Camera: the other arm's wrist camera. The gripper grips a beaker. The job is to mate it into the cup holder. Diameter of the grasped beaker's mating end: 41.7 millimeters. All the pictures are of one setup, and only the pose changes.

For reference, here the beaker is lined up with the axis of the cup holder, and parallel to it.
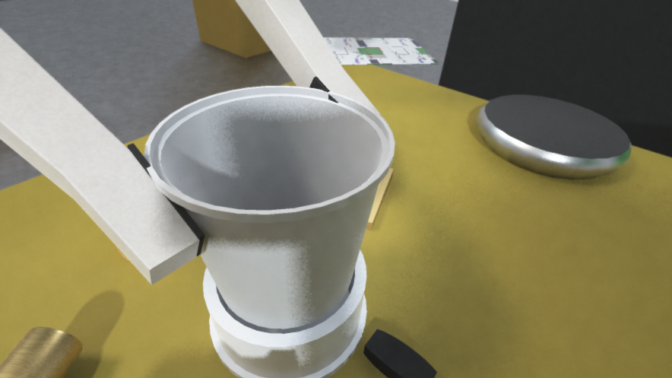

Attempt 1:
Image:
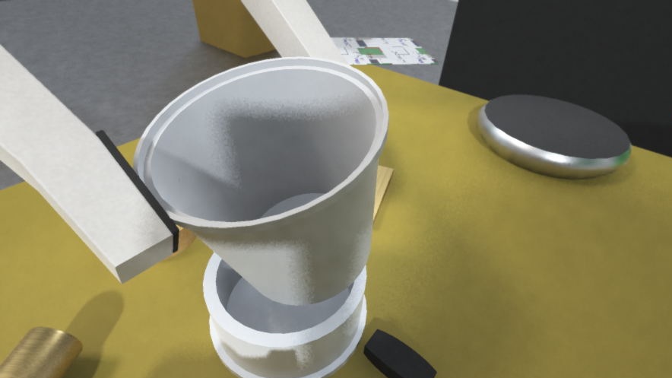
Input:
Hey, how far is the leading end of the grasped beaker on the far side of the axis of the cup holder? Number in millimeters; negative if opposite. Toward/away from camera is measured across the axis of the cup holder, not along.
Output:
5.0

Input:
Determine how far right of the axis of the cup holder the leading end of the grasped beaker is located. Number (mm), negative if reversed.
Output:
6.6

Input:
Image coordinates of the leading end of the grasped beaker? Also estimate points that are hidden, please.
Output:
(306, 242)

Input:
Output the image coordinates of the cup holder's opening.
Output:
(287, 268)

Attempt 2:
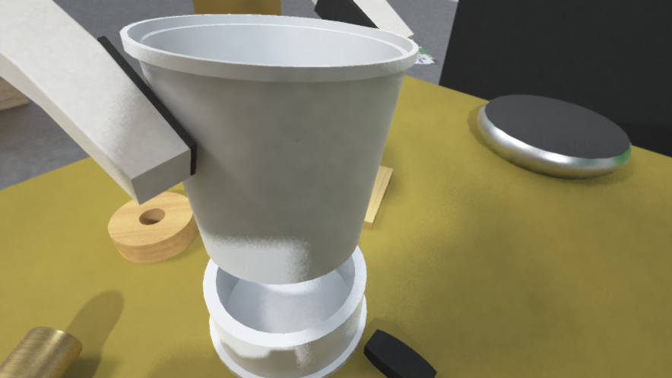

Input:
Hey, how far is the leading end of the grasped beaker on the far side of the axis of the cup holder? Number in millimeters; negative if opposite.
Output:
-2.4

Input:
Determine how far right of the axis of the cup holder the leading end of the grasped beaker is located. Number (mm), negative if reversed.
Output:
0.2

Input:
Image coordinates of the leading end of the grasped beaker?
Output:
(284, 225)

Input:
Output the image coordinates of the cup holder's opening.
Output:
(287, 268)

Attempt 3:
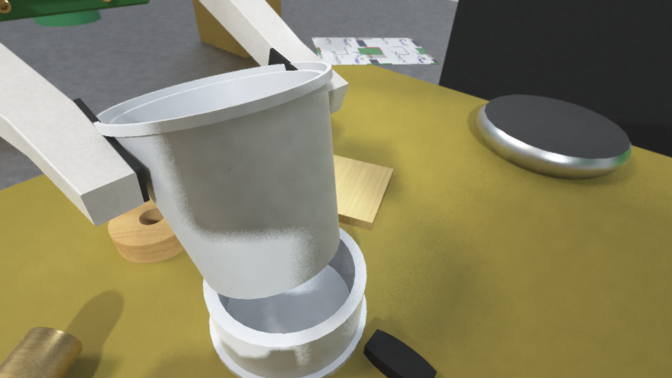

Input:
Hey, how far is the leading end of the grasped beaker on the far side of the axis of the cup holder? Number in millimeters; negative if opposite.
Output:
2.0

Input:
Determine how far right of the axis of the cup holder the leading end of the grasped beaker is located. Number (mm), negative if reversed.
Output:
-3.7

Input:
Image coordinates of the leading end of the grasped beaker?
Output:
(273, 247)

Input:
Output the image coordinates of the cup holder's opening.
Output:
(287, 268)

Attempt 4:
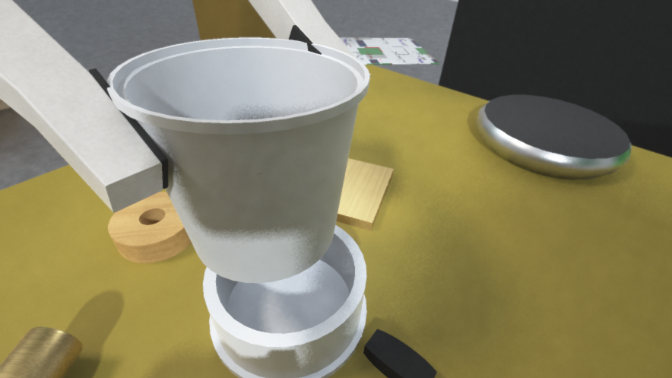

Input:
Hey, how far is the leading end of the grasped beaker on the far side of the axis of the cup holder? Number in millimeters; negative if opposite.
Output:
6.8

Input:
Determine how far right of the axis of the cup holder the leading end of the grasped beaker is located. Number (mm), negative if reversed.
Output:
-5.0

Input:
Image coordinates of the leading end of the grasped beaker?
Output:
(266, 227)

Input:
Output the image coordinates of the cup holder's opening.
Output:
(287, 268)

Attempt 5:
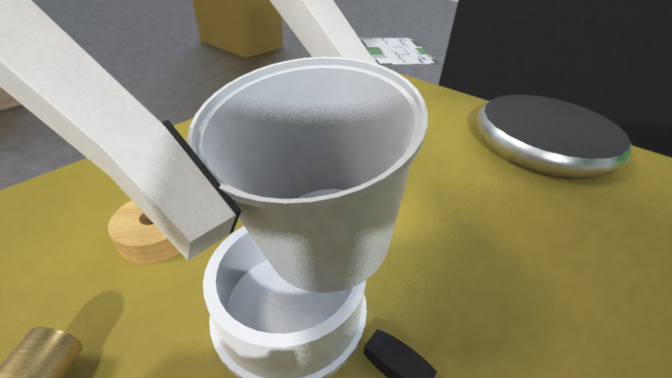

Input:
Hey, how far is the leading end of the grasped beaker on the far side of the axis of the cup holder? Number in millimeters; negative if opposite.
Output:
9.5

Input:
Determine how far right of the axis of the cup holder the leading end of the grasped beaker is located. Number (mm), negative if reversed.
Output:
13.5

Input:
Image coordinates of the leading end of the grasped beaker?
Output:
(327, 234)

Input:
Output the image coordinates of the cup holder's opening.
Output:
(287, 268)

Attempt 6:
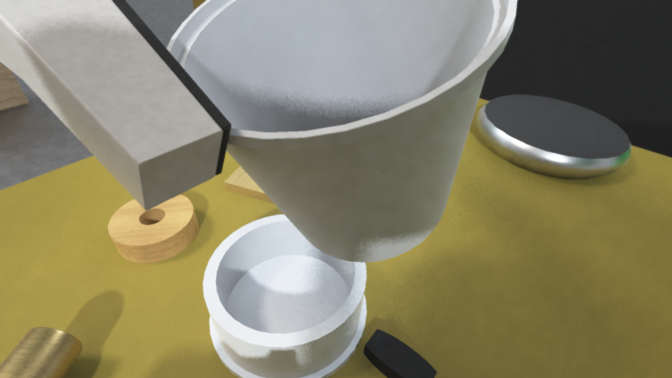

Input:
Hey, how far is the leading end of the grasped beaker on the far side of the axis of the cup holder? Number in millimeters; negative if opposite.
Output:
2.2

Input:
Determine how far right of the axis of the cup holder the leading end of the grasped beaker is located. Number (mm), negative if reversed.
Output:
22.8

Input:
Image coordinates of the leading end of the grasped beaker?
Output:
(366, 190)

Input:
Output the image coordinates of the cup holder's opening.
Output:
(287, 268)

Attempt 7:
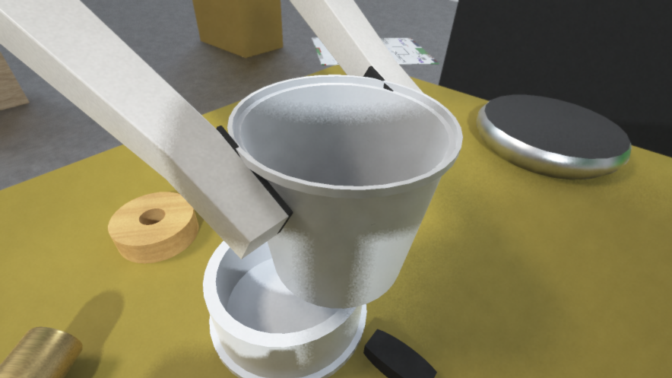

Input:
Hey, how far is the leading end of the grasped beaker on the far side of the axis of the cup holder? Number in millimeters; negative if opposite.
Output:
4.4

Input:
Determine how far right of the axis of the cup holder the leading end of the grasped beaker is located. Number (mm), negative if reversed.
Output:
16.4

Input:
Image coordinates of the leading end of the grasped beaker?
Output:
(337, 251)

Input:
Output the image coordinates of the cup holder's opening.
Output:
(287, 268)
